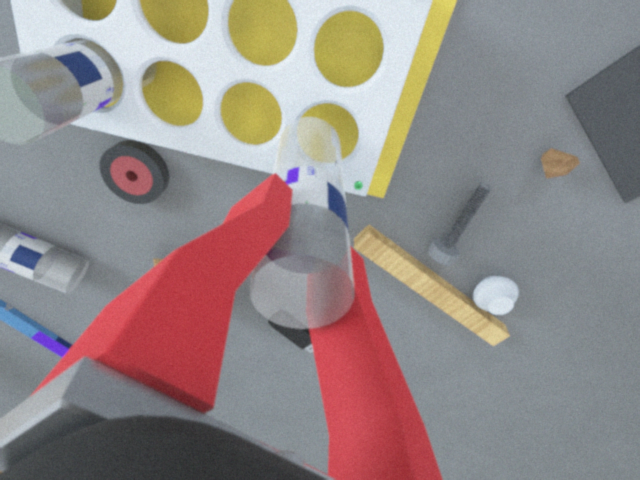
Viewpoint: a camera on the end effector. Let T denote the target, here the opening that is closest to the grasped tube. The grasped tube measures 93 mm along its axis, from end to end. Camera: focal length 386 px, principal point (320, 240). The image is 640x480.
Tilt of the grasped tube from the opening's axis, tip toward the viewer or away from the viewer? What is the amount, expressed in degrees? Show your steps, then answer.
Tip at (309, 146)
50 mm back along its center line: (306, 206)
If it were straight, that would be at (295, 197)
The difference has a component of 7.2 px away from the viewer
At about 2.51 px/mm, that's 7.2 / 2.51 = 2.9 mm
Its tail end leans asin(2.9 / 50) = 3° that way, so its tip points toward the viewer
=> 3° toward
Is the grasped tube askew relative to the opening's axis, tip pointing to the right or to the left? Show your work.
Tip at (309, 146)
50 mm back along its center line: (306, 206)
If it were straight, that would be at (295, 197)
The difference has a component of 12.7 px to the right
At about 2.87 px/mm, that's 12.7 / 2.87 = 4.4 mm
Its tail end leans asin(4.4 / 50) = 5° that way, so its tip points to the left
=> Left
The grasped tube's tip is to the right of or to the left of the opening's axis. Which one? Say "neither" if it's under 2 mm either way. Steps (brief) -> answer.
Tip at (309, 146), opening at (327, 136)
Gap along the axis ≈ 10.2 mm
Pushed straight in, it lands at (311, 138)
Its miss has a component of 14.8 px to the left
Scale that way ≈ 2.11 px/mm
Offset = 14.8 / 2.11 = 7.0 mm
=> Left
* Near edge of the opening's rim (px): (334, 105)
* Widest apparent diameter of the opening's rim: 64 px
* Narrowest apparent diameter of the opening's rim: 62 px
